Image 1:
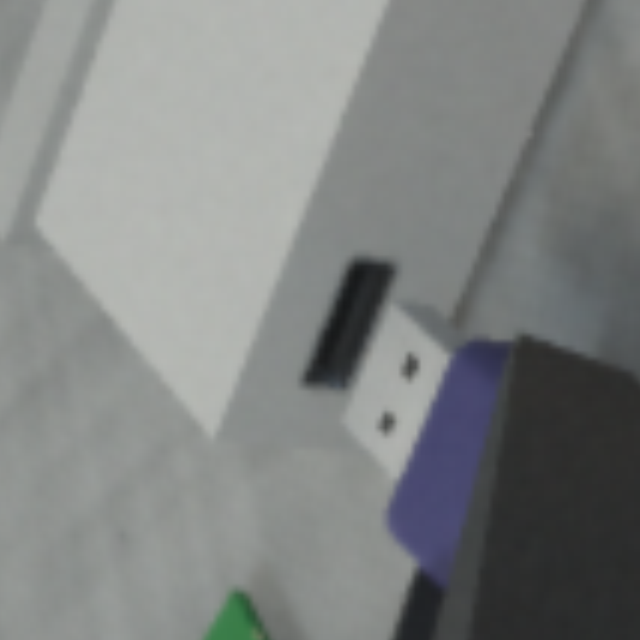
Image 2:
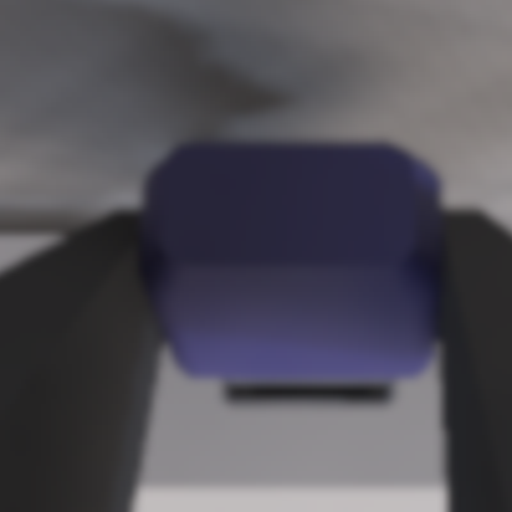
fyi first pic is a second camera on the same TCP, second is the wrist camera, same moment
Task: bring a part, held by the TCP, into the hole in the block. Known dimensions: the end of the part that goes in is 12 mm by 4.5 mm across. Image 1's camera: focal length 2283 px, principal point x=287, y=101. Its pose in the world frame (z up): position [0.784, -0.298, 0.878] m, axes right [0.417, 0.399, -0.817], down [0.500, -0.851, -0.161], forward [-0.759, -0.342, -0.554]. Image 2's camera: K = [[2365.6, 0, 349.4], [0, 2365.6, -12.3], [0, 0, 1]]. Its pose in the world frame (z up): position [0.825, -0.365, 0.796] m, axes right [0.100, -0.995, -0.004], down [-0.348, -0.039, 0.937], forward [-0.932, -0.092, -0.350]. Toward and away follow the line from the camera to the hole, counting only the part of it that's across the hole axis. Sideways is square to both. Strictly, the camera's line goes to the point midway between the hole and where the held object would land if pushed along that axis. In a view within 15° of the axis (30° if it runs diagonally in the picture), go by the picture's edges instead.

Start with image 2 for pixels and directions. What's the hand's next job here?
It's lined up and straight, so push it straight in.
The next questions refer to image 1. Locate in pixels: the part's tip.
x=386, y=363
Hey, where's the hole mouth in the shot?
x=349, y=324
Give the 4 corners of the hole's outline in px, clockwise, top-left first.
x=352, y=258, x=397, y=265, x=346, y=389, x=301, y=383
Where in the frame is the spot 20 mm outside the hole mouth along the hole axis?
x=469, y=444
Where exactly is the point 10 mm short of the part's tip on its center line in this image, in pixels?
x=447, y=424
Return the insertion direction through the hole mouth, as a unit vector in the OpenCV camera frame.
[-0.46, -0.40, 0.79]
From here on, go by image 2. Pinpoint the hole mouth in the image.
x=309, y=368
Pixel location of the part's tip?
x=308, y=351
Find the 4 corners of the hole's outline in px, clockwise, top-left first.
x=229, y=336, x=389, y=337, x=390, y=400, x=227, y=400
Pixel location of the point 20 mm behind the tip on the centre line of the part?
x=299, y=288
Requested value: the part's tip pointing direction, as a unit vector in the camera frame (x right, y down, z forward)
[0.01, 0.35, 0.94]
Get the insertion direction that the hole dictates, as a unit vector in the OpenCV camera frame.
[0.01, 0.35, 0.94]
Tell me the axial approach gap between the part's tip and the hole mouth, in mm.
7 mm
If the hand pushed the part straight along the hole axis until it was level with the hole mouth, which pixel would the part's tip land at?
x=310, y=369
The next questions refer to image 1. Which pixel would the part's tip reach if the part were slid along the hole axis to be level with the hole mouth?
x=348, y=325
